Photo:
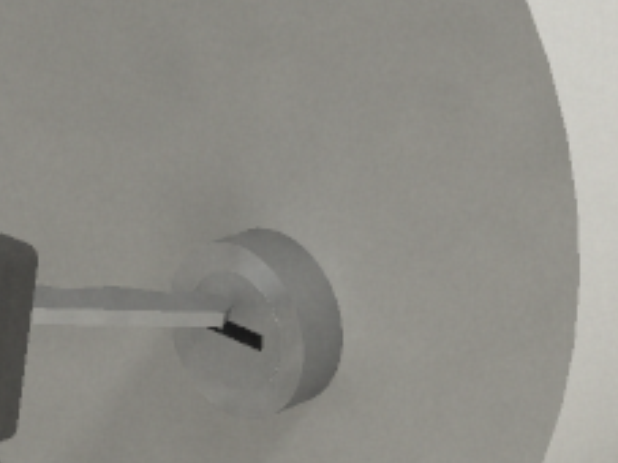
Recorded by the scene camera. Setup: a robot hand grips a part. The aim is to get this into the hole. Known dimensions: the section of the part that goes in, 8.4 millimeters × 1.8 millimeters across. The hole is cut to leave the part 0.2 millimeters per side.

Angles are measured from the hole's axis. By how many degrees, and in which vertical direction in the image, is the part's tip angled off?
18° down
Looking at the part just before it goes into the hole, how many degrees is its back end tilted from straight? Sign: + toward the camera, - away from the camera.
-7°
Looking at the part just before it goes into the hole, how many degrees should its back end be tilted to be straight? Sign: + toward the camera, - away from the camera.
+7°
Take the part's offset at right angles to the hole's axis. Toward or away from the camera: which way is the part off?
Toward the camera
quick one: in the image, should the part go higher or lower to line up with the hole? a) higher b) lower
b
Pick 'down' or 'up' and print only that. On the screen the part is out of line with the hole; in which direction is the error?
up
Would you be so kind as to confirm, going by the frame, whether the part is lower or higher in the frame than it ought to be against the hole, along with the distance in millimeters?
Higher, 3.0 mm
